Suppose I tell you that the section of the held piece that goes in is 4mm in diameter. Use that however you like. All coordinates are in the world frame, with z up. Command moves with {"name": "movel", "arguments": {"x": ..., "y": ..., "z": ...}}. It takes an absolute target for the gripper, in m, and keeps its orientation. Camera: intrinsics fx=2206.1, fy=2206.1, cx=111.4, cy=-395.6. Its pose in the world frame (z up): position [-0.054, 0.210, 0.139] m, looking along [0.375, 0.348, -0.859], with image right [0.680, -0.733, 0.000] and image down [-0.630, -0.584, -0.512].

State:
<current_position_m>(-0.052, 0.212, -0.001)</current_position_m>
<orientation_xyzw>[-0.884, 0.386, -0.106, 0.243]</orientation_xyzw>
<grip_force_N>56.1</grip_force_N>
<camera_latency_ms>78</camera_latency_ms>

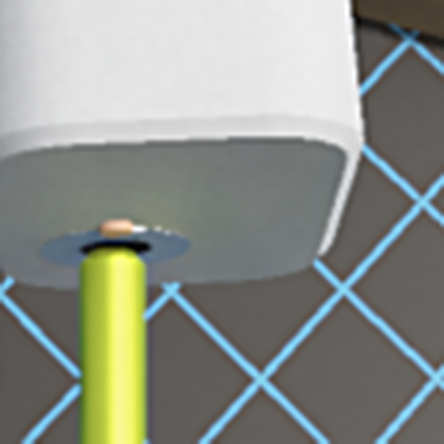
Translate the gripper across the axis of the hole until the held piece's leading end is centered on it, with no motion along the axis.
{"name": "movel", "arguments": {"x": -0.052, "y": 0.212, "z": -0.004}}
